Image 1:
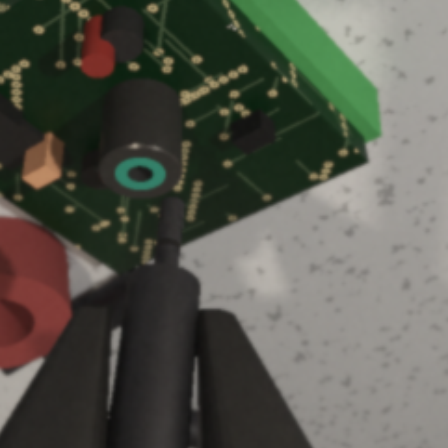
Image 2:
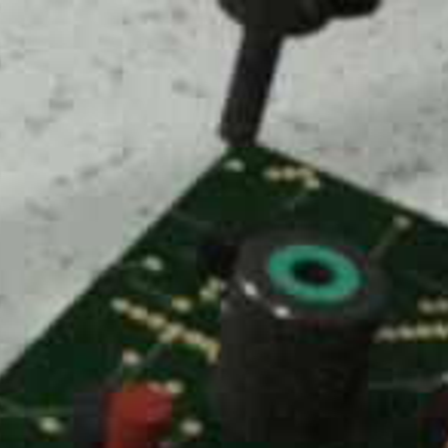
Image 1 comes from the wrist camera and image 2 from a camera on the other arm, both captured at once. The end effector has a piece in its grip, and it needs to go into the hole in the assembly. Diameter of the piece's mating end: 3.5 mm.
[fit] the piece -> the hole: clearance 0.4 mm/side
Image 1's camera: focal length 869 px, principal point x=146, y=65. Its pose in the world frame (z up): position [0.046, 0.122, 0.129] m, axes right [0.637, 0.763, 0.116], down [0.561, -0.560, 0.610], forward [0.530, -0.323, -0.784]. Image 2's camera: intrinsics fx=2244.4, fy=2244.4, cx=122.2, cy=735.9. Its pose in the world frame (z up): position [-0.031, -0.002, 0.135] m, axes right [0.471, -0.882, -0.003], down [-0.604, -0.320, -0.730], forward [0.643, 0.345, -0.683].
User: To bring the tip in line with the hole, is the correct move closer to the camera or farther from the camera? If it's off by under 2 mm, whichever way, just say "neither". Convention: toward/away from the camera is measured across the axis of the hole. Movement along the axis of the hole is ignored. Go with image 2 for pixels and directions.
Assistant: neither
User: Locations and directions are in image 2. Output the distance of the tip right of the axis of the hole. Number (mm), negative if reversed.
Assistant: -9.2
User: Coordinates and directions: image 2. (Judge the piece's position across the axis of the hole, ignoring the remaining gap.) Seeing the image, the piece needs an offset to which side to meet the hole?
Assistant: The right
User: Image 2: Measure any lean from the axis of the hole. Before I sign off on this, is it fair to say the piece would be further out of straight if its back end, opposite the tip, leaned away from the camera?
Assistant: No
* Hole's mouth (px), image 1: x=140, y=173
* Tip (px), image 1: x=173, y=201
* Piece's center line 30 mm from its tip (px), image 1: x=152, y=397
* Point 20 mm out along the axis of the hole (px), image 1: x=137, y=281
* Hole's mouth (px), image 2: x=313, y=273
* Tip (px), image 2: x=236, y=139
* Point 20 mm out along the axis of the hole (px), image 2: x=364, y=75
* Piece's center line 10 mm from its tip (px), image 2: x=262, y=41
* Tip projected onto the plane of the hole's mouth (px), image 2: x=212, y=248
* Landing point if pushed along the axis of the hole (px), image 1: x=172, y=143
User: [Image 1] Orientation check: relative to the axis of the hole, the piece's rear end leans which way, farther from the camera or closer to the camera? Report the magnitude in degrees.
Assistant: Closer, 1 degree
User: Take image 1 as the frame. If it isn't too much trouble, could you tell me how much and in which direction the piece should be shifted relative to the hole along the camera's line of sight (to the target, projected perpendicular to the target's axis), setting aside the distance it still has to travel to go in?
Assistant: 7.7 mm away from the camera
